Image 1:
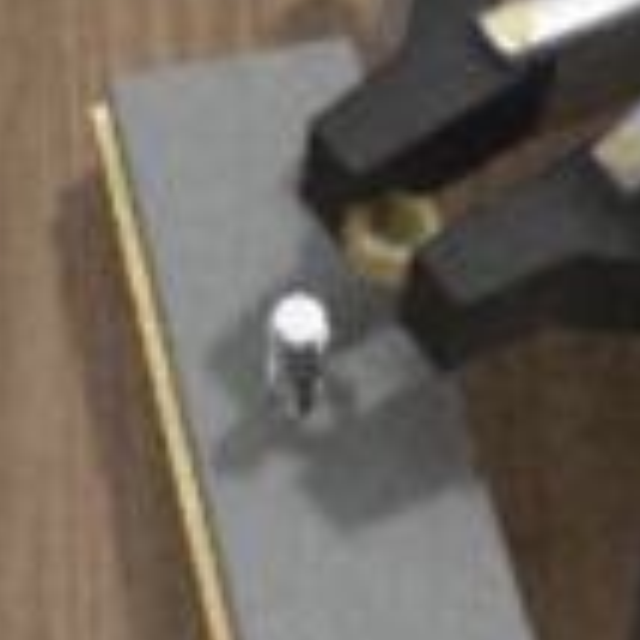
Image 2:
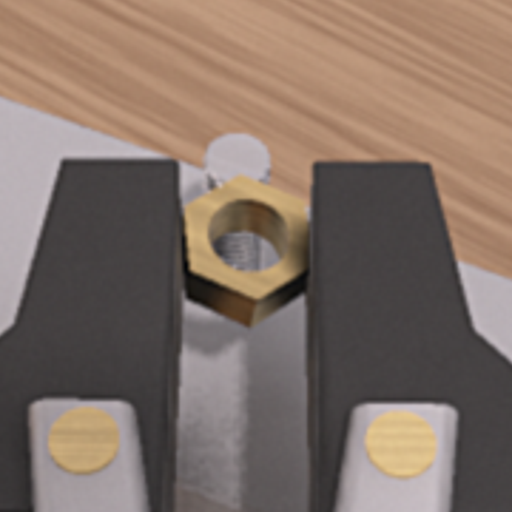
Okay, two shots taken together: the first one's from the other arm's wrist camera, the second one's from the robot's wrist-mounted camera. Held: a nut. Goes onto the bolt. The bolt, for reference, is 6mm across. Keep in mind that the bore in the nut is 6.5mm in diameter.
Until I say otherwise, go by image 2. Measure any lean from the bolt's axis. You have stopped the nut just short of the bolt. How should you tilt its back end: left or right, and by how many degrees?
Left, 5°

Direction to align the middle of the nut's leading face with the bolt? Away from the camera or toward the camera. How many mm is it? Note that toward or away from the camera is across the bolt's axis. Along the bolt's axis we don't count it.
13 mm away

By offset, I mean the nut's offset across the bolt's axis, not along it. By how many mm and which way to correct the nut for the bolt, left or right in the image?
1 mm left

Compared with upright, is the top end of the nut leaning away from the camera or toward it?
toward
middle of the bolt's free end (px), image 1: (300, 318)
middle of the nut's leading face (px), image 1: (390, 251)
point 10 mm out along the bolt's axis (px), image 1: (304, 275)
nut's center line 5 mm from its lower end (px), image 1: (395, 225)
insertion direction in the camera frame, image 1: [-0.01, 0.50, 0.86]
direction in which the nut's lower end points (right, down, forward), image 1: [-0.05, 0.60, 0.79]
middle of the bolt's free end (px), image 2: (237, 157)
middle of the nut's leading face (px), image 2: (241, 267)
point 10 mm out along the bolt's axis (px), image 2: (242, 80)
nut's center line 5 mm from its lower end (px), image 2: (248, 235)
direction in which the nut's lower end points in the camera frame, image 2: [-0.12, 0.63, 0.77]
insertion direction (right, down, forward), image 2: [-0.04, 0.71, 0.70]
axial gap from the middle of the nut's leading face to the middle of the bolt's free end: 2 mm
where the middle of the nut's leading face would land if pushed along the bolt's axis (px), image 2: (240, 281)
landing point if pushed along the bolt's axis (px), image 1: (388, 260)
